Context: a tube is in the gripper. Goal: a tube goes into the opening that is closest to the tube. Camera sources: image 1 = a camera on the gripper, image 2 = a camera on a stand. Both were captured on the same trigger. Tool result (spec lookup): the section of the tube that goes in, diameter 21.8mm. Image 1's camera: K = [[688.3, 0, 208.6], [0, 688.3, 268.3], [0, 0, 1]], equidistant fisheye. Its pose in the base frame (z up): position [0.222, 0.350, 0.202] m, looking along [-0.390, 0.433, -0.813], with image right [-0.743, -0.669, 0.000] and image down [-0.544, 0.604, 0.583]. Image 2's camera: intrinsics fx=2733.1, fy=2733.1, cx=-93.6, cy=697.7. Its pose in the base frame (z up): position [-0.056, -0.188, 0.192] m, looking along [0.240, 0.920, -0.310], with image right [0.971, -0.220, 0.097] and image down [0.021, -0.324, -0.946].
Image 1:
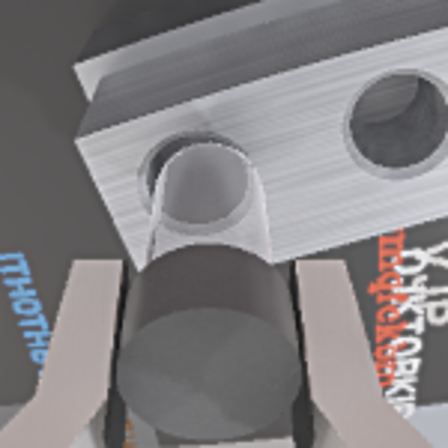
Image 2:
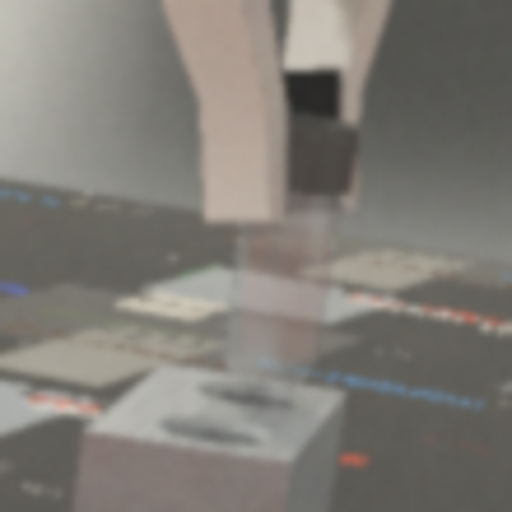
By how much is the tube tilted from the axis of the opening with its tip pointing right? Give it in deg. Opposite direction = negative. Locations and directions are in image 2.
0
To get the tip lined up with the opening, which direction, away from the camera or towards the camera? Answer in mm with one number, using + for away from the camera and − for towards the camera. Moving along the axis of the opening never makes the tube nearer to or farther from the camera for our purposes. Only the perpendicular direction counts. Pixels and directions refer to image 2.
4
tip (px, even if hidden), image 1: (209, 171)
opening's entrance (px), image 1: (197, 185)
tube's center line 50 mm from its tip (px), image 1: (209, 323)
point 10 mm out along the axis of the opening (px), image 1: (196, 208)
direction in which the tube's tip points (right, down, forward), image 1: [0.00, -0.58, 0.81]
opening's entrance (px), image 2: (252, 394)
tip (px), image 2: (265, 391)
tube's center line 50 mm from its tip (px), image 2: (295, 175)
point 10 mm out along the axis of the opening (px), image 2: (258, 352)
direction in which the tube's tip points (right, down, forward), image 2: [-0.10, 0.95, 0.31]
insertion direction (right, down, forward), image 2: [-0.10, 0.95, 0.31]
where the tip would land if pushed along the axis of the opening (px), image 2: (264, 399)
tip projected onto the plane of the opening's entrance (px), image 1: (209, 167)
